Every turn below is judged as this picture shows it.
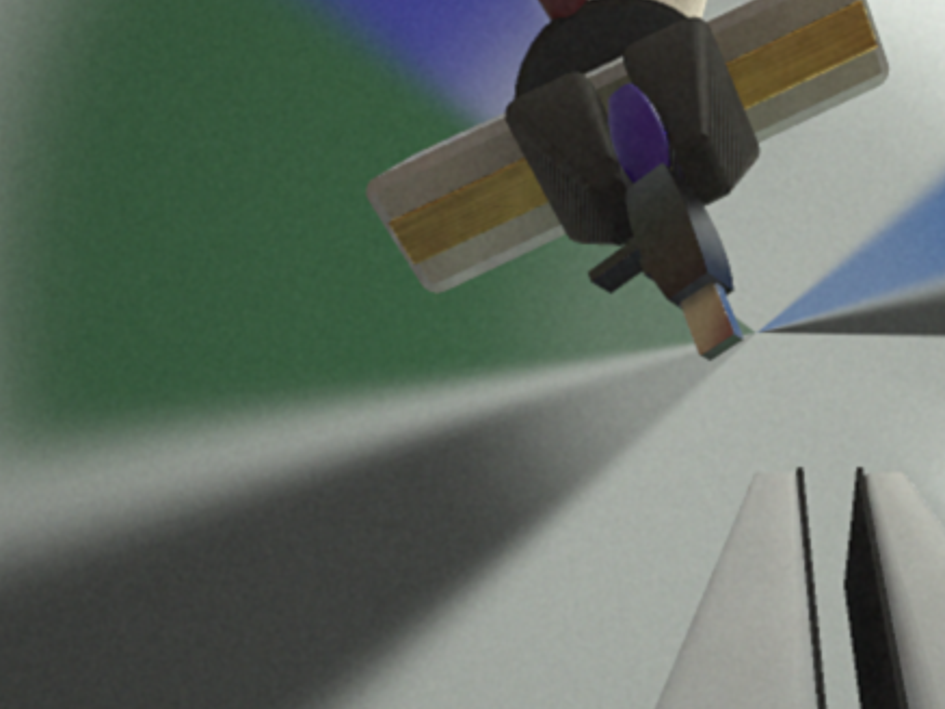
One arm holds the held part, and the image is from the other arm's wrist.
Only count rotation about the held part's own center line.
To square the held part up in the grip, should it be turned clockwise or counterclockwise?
clockwise
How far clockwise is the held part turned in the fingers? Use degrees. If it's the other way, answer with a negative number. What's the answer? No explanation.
-18
